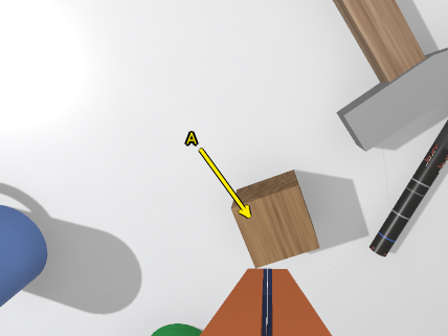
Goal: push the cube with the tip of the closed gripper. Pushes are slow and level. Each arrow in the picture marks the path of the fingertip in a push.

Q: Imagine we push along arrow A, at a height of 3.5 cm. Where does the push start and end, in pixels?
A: From (200, 150) to (248, 215)

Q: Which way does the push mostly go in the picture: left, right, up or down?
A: down

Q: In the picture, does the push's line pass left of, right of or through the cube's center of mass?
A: Left of it

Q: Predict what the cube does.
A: It slides, and turns counterclockwise by about 25° (seen from above).
